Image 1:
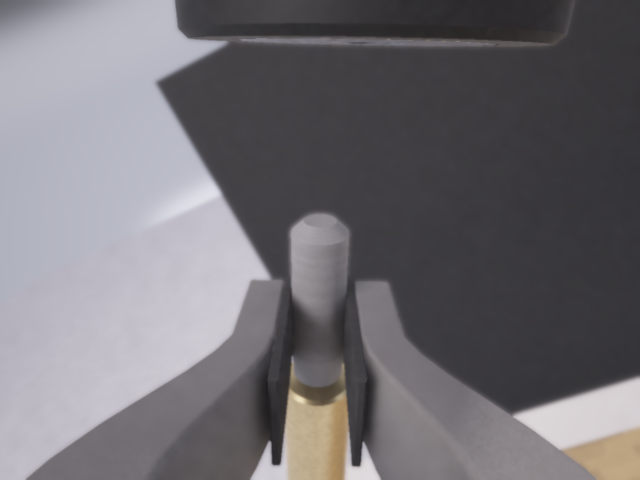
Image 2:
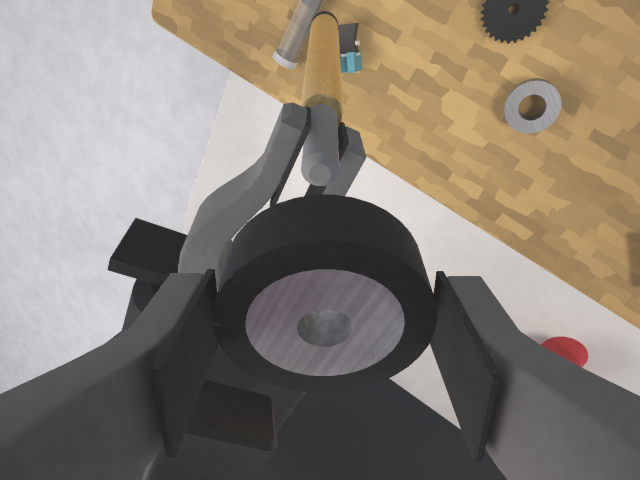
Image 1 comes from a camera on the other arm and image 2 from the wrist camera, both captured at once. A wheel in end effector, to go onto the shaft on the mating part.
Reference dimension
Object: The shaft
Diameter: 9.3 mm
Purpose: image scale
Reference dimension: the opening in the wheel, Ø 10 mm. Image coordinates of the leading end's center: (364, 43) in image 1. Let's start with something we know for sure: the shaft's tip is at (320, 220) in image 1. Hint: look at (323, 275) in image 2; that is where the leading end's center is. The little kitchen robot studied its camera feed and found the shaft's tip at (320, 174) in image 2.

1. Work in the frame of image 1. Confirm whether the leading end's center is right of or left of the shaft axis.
right
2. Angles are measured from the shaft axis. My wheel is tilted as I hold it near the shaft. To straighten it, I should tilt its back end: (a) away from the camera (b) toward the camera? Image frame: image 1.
b
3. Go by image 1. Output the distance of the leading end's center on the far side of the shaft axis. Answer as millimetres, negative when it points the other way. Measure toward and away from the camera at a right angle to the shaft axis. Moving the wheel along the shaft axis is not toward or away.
-7.3
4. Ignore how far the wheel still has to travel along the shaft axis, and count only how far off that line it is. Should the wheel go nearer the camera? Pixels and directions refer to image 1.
No
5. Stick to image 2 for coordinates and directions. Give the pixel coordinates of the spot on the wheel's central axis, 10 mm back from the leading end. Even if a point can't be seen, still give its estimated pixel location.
(324, 311)
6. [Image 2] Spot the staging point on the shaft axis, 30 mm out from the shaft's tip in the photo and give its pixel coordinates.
(317, 259)
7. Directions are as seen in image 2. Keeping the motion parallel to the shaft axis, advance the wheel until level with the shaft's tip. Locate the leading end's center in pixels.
(324, 204)
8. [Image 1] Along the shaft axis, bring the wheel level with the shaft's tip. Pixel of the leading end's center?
(353, 243)
